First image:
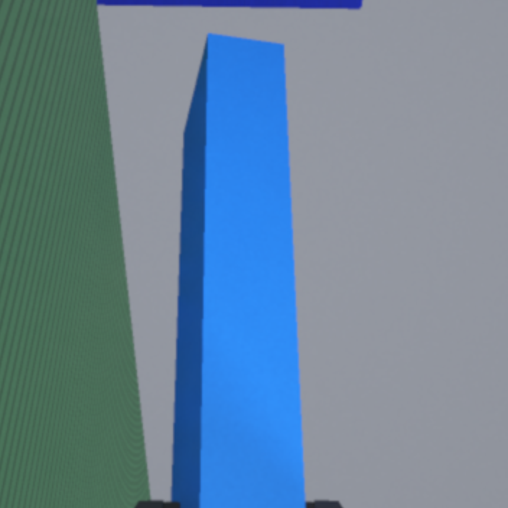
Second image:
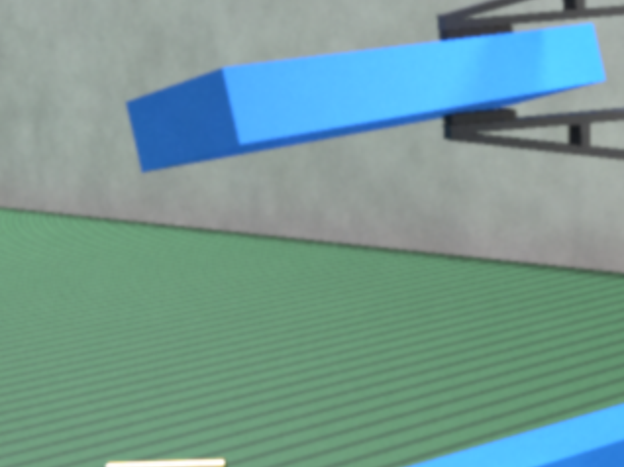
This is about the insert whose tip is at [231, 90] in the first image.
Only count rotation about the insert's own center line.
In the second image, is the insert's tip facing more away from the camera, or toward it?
toward
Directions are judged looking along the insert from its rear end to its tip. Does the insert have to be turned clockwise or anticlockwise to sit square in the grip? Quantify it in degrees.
12° anticlockwise
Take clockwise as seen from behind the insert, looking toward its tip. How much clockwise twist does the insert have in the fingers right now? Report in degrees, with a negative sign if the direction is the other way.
12
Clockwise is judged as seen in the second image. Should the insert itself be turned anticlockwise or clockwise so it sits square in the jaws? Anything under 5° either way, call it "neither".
clockwise
